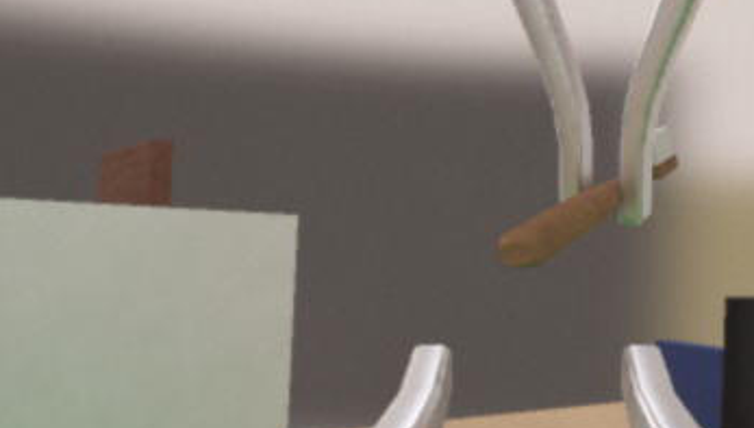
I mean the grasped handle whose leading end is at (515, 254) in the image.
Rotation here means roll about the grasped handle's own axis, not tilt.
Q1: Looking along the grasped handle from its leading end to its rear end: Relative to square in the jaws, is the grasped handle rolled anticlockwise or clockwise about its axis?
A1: anticlockwise
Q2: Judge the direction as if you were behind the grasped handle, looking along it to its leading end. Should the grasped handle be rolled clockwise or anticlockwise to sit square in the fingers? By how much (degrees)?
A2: anticlockwise, 8.8 deg
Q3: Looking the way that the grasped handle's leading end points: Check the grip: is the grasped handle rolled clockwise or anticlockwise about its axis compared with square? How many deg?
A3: clockwise, 8.8 deg
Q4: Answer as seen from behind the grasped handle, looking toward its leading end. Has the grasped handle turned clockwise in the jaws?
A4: yes
